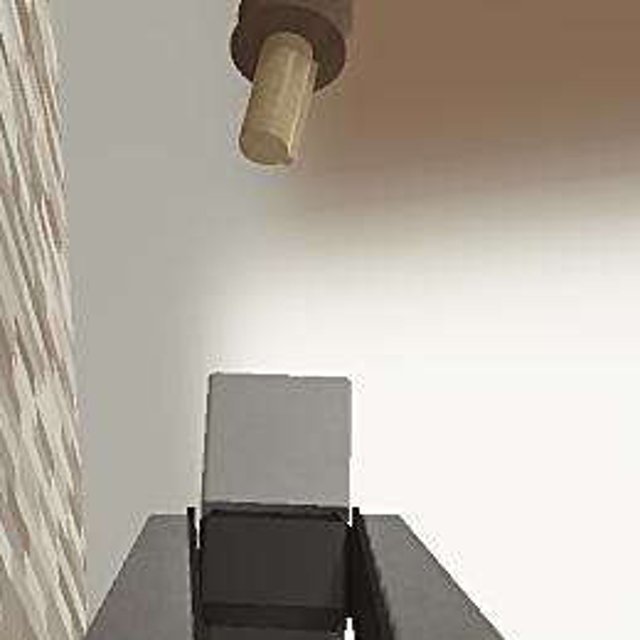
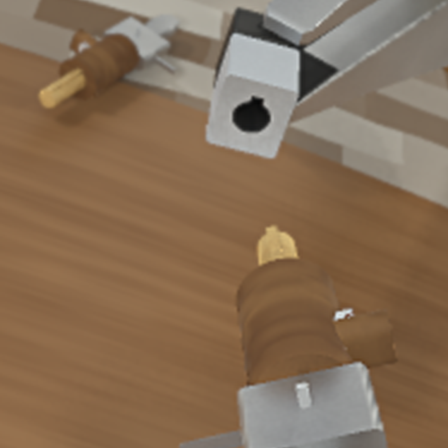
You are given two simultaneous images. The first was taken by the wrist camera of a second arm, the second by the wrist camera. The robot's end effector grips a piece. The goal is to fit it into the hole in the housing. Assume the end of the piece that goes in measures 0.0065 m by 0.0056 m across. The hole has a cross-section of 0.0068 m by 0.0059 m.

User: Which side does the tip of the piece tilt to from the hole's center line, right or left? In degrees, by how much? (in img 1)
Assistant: Left, 9 degrees
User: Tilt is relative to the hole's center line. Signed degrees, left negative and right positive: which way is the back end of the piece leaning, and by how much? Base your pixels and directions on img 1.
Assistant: +9°
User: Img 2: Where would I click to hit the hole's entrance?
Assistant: [251, 117]
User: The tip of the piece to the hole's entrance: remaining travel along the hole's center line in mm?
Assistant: 29.2 mm
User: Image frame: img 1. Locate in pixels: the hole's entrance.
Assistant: [277, 409]
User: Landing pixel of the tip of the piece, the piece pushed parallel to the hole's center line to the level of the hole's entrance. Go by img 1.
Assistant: [253, 375]
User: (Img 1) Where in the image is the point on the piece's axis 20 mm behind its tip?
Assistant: [298, 5]
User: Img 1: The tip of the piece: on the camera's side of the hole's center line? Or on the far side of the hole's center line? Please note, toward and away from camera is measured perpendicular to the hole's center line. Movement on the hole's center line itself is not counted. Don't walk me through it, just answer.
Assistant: Camera's side
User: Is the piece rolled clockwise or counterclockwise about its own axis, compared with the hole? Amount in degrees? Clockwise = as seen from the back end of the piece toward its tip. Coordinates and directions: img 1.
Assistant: Counterclockwise, 28 degrees
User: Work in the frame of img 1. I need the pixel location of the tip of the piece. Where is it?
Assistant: [263, 148]
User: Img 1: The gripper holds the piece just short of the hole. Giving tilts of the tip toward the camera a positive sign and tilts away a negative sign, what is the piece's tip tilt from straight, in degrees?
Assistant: -5°
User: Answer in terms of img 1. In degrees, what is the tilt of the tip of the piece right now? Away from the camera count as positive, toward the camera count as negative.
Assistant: +5°
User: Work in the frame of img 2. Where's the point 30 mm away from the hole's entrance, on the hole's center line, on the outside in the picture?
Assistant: [242, 227]
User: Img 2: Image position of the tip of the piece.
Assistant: [275, 246]
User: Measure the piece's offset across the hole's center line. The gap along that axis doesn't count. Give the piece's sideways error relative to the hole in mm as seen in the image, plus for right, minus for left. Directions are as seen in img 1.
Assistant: -2.5 mm
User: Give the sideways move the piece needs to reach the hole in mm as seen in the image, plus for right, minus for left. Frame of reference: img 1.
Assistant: +2.5 mm
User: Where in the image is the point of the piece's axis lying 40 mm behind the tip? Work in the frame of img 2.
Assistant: [310, 422]
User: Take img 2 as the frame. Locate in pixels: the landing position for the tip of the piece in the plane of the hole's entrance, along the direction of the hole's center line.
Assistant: [280, 138]
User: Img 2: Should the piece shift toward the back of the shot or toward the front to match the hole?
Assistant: Toward the front
